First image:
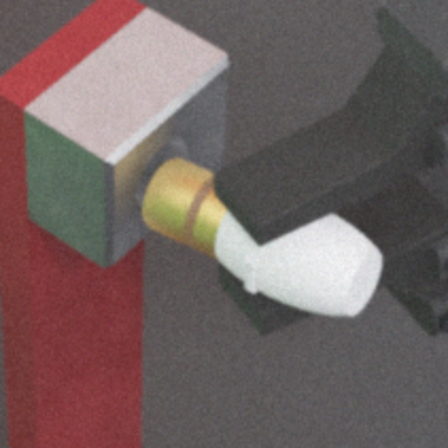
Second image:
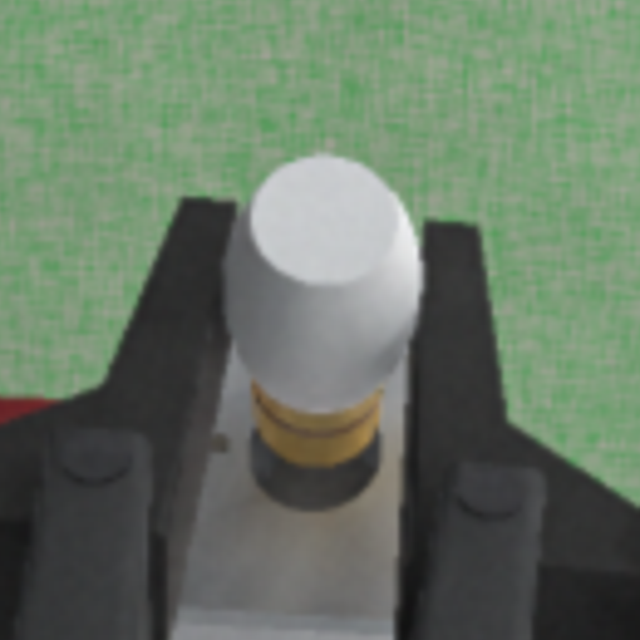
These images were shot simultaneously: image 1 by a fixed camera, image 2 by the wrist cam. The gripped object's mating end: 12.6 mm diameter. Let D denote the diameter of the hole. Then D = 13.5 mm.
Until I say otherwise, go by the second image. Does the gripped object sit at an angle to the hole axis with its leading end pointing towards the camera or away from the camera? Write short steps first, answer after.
If it were straight, the gripped object would be seen about 28° from end-on
It's seen about 22° from end-on
Its tail end leans 28 - 22 = 6° towards the camera, so its leading end points away from the camera
Answer: Away
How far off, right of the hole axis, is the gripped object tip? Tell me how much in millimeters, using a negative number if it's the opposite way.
+0.8
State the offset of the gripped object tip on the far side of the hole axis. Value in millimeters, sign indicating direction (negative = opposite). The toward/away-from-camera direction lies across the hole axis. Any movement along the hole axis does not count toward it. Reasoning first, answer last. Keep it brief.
The second image: leading end at (317, 408), hole at (315, 449)
The first image: leading end at (162, 192), hole at (162, 173)
Let g be the gap along the axis, d the offset away from the second image's camera, and s the offset to the right in the second image
s ≈ 0.8 mm
In the second image it looks 4.0 mm out along the axis: 0.44 g + 0.9 d - 0.01 s = 4.0
In the first image it looks 1.8 mm out along the axis: 0.91 g - 0.16 d - 0.39 s = 1.8
Solving: g = 2.9 mm, d = 3.1 mm
Answer: +3.1
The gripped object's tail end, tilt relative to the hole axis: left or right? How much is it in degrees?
Right, 4°
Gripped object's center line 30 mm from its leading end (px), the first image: (318, 262)
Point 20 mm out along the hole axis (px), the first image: (256, 232)
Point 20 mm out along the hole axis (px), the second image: (300, 350)
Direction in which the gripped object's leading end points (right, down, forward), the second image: [-0.08, 0.43, 0.90]
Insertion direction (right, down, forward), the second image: [0.00, 0.52, 0.85]
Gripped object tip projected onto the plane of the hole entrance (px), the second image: (319, 421)
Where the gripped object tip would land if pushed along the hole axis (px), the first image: (150, 183)
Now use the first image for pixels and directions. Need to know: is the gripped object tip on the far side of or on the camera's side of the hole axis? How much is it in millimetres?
Camera's side, 1.9 mm
